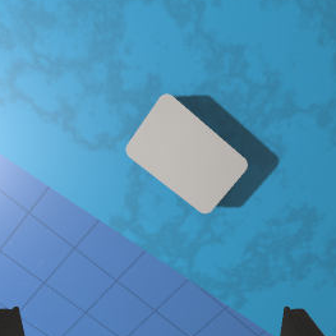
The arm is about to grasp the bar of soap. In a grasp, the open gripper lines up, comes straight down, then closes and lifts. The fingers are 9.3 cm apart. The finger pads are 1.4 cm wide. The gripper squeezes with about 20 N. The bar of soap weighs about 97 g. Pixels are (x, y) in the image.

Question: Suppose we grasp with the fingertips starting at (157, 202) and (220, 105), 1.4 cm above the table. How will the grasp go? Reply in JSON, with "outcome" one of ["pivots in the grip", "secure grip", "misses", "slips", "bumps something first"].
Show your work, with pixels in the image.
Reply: Way in: clear.
The fingers overlap it by 1.1 cm from their tips.
Width at the pads: 5.6 cm
Once gripped, the pads press on it about 5° from head-on.
Weight: about 97 g
Center of mass: (186, 156), 0.1 cm horizontally from the middle of where it's gripped
The pads can hold that.
Answer: {"outcome": "secure grip"}
